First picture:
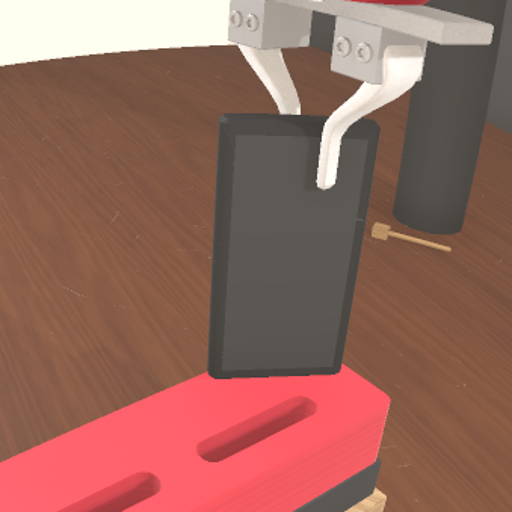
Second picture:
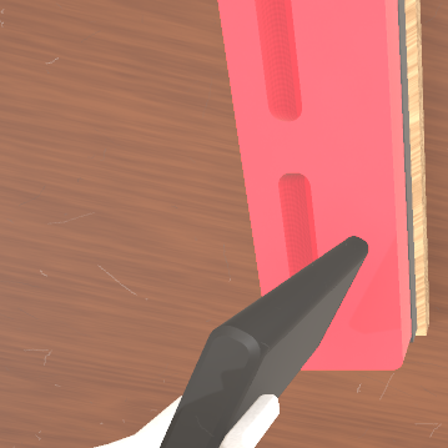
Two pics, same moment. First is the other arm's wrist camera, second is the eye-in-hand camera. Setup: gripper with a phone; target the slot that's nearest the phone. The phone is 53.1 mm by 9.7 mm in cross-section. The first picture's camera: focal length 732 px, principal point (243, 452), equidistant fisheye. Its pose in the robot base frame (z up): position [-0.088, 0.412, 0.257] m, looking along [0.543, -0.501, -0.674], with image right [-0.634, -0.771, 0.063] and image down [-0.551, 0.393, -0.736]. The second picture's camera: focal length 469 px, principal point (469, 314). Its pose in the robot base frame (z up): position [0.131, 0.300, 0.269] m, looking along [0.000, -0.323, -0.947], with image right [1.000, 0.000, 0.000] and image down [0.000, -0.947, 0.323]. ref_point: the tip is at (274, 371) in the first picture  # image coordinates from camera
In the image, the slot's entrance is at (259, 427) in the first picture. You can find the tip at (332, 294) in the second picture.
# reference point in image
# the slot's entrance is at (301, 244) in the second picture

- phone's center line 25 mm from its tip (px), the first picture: (280, 317)
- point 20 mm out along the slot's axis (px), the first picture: (263, 384)
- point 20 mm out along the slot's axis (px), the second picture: (282, 253)
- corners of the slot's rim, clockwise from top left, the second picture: (276, 172), (309, 172), (323, 309), (293, 309)
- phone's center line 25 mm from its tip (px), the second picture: (312, 314)
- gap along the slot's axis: 9.9 mm
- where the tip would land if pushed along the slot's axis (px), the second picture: (338, 287)
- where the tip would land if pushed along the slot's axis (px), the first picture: (272, 391)

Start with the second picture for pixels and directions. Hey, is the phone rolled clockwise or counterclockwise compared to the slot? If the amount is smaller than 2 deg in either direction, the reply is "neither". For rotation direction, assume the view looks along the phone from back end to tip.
clockwise

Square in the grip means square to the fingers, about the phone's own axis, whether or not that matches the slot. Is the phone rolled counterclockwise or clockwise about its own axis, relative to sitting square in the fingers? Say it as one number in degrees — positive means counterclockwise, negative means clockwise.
-31

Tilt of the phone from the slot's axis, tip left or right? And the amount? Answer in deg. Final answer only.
0 deg

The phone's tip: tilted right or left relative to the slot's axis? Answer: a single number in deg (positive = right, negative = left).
0

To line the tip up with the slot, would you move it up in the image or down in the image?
up

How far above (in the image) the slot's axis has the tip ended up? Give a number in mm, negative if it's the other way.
-18.6
